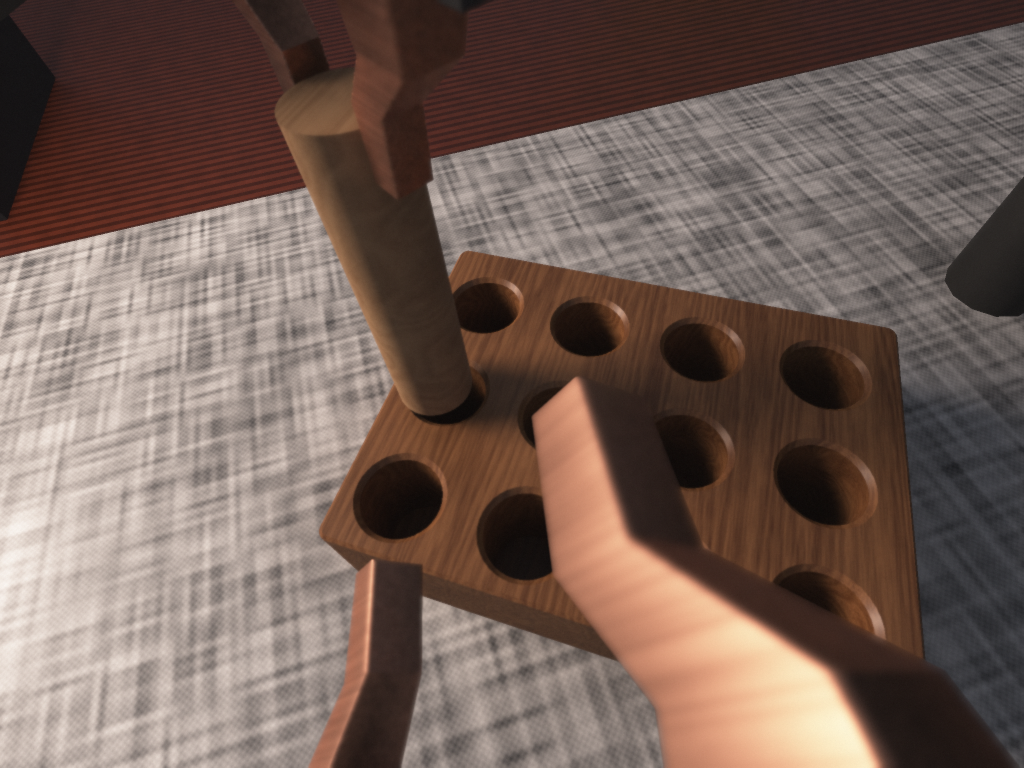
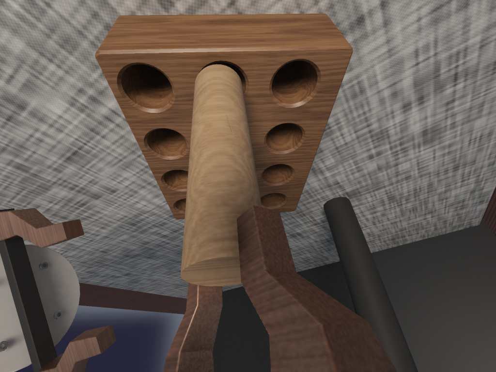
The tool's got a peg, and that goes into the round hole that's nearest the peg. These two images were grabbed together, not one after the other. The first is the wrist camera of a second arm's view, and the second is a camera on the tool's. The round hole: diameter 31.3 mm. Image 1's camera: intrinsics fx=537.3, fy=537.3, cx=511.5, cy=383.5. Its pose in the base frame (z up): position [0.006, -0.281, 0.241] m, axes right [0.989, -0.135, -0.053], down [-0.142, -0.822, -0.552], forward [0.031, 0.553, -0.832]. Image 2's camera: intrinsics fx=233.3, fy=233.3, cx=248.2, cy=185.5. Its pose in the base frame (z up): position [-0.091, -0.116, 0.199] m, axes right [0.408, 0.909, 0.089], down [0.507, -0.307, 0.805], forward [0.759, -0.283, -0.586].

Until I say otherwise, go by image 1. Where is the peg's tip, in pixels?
(435, 383)
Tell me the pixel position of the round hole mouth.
(448, 389)
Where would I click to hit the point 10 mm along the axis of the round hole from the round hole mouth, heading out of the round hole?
(444, 376)
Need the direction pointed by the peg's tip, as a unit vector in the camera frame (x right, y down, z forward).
[0.07, 0.57, 0.82]
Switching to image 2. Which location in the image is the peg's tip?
(218, 88)
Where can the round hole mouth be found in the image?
(222, 87)
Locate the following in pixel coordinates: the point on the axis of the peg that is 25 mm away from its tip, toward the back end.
(219, 111)
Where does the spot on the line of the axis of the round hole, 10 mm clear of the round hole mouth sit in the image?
(223, 96)
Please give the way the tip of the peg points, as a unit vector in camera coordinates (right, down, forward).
[-0.10, -0.79, 0.61]
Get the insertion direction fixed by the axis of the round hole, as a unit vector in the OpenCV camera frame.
[-0.09, -0.81, 0.59]
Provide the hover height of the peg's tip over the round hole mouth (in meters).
0.006 m
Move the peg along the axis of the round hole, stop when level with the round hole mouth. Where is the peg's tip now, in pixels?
(218, 82)
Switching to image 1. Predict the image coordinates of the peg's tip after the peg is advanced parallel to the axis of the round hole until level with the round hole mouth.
(438, 392)
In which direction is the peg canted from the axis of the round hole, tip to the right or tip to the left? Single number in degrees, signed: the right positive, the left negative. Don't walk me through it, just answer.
1
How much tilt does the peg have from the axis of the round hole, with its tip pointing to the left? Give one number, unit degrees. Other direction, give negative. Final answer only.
-1
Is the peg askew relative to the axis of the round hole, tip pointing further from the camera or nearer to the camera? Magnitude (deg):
Nearer, 1 degree
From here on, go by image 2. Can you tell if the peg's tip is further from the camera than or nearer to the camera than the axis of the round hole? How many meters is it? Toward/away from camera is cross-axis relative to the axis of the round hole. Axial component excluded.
Nearer, 0.003 m
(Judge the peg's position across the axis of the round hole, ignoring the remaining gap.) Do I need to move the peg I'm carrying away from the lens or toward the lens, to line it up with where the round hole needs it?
I need to move it away from the lens.
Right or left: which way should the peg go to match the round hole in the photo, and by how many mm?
Right, 3 mm
